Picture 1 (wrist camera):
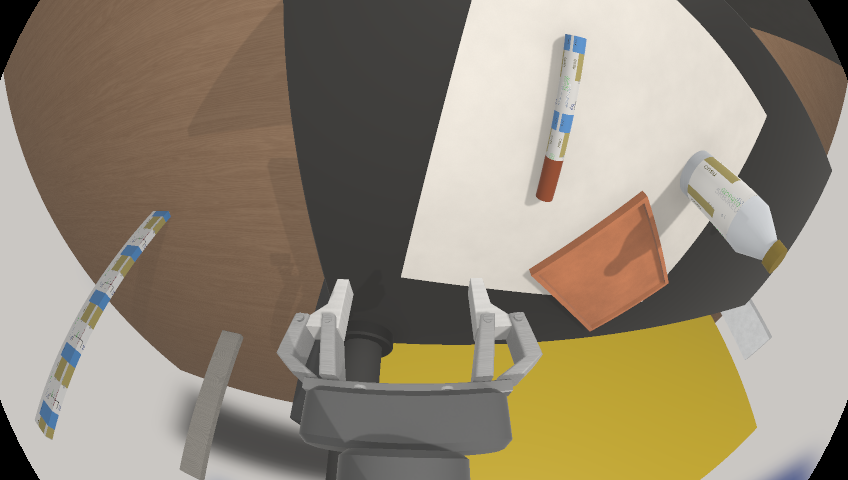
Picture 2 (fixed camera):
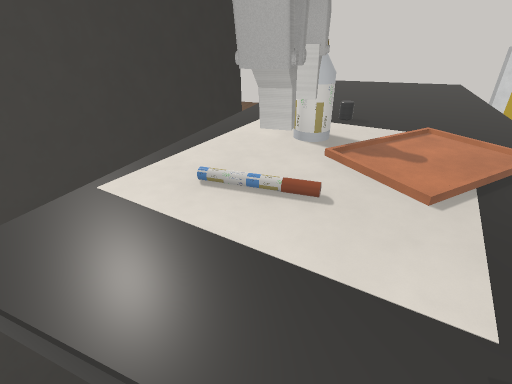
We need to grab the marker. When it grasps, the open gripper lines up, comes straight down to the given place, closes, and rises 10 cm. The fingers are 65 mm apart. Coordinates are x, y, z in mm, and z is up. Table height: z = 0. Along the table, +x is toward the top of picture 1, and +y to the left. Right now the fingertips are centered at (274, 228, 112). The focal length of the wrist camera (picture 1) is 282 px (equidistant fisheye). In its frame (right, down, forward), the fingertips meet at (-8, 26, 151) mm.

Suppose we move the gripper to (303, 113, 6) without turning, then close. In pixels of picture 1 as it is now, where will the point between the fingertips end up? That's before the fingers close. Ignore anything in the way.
(552, 159)

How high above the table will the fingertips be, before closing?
6 mm

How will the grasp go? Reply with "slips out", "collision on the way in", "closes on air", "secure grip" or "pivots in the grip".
secure grip

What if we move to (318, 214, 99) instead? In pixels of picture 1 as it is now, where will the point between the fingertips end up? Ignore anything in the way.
(435, 204)

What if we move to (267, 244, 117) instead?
(381, 300)

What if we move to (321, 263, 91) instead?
(338, 192)

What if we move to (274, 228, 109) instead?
(409, 282)

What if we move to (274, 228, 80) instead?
(411, 246)

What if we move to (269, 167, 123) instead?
(520, 306)

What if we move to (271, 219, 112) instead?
(426, 290)

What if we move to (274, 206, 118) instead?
(451, 294)
